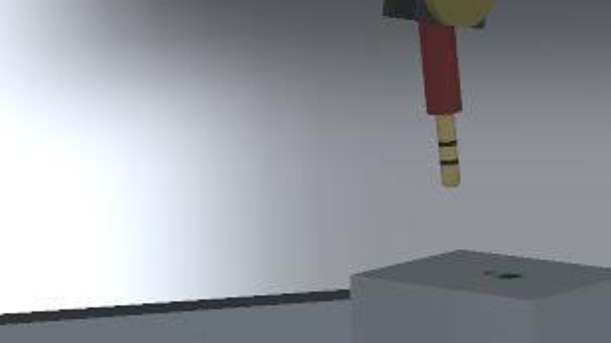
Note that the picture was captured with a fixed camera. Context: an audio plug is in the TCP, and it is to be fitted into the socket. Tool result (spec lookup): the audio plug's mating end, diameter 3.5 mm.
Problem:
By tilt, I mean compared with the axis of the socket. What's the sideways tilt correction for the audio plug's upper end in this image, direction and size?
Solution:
Right, 4°

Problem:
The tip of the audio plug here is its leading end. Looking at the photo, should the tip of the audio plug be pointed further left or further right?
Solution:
It should be pointed further left.

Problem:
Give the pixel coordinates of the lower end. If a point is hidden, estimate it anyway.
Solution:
(451, 186)

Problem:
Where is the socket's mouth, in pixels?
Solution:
(509, 276)

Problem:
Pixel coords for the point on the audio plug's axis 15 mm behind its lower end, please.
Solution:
(444, 106)

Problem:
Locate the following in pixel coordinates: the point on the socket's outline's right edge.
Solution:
(520, 276)

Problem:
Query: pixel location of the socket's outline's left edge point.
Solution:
(498, 276)

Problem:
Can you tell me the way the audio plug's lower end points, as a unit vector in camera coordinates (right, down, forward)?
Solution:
[0.09, 0.98, 0.19]

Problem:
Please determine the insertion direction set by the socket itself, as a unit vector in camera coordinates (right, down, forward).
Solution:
[0.02, 0.99, 0.15]

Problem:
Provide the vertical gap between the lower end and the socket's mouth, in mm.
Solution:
17.7

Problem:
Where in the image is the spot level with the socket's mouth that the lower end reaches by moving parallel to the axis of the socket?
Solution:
(453, 279)
